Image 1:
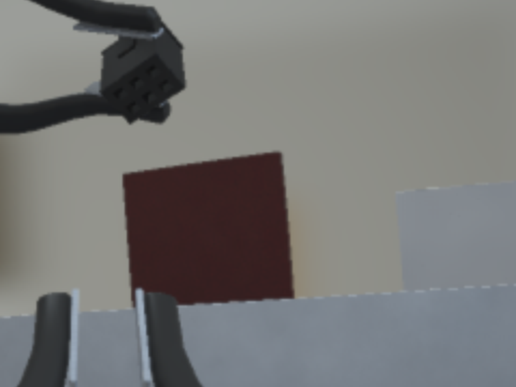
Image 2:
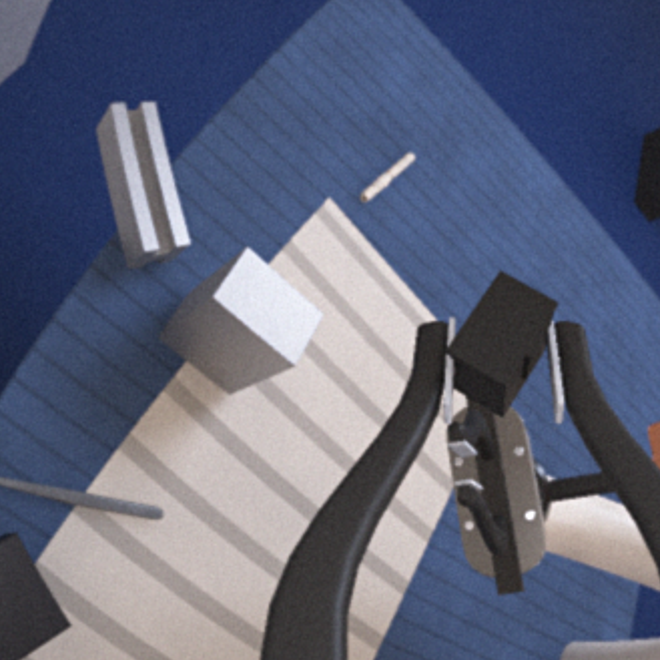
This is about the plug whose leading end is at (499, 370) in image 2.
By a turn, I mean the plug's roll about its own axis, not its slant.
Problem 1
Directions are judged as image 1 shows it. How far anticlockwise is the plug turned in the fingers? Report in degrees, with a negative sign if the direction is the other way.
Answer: 32
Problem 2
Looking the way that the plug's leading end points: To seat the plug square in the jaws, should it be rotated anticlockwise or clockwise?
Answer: Anticlockwise
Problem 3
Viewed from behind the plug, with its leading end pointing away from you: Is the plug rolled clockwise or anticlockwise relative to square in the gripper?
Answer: Clockwise
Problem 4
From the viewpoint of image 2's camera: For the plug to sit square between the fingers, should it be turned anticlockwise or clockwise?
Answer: Anticlockwise
